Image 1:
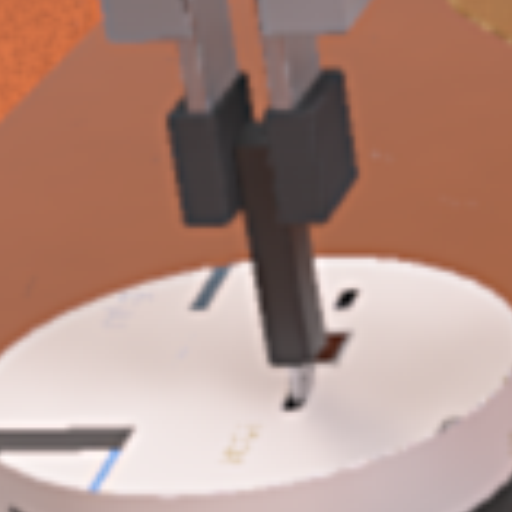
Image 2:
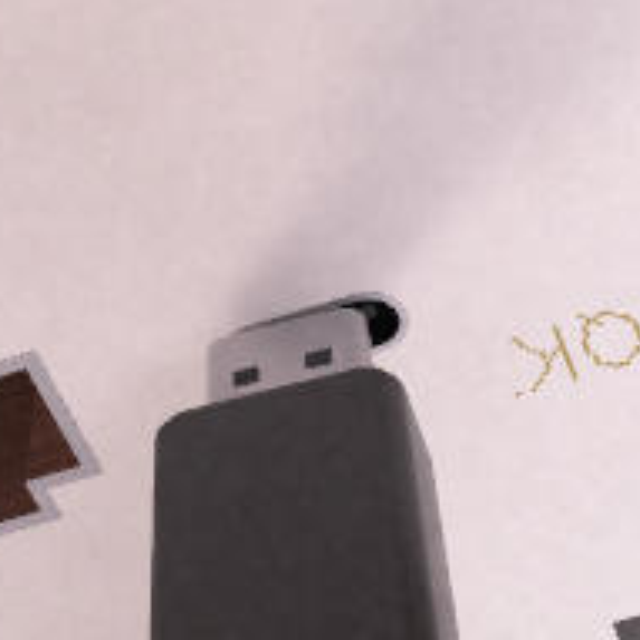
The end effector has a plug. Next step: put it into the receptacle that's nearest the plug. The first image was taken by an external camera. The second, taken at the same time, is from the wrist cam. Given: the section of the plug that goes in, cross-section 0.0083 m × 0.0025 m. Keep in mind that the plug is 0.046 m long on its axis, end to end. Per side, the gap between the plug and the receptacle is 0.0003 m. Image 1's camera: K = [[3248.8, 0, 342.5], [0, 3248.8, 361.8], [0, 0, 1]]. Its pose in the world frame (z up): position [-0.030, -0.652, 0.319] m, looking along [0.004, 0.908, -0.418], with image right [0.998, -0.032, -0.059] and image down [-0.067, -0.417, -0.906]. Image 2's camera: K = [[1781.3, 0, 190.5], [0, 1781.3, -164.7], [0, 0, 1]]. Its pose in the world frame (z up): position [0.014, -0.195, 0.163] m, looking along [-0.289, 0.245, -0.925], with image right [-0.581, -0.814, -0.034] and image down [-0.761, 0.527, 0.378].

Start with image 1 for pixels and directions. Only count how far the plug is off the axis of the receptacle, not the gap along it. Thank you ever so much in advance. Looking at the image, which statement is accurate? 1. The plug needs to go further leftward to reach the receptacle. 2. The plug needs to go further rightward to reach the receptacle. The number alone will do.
1

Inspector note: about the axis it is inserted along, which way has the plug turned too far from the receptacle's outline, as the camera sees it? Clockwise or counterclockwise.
clockwise

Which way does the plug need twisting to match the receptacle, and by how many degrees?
Counterclockwise, 3°

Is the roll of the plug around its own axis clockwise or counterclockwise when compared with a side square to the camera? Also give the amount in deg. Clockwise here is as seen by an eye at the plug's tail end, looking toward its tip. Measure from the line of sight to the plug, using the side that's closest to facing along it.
Unclear from this view: probably between 55° clockwise and 14° clockwise. I'd look again from closer, or from another side.

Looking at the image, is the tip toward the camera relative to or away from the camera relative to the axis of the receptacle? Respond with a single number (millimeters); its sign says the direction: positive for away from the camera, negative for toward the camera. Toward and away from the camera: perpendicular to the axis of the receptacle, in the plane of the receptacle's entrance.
0.6

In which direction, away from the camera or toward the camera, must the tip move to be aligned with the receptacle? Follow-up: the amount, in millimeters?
0.6 mm toward

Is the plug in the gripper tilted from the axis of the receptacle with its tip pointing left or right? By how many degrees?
1° right
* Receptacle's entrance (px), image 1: (295, 399)
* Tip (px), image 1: (304, 390)
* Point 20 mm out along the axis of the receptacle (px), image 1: (278, 289)
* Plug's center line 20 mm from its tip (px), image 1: (286, 280)
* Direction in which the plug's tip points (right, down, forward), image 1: [0.14, 0.91, 0.40]
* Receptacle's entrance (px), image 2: (314, 339)
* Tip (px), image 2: (286, 337)
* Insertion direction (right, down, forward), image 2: [0.01, -0.44, 0.90]
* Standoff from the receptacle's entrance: 1.0 mm
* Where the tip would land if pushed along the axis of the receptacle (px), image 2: (285, 323)
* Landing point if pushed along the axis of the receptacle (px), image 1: (305, 396)
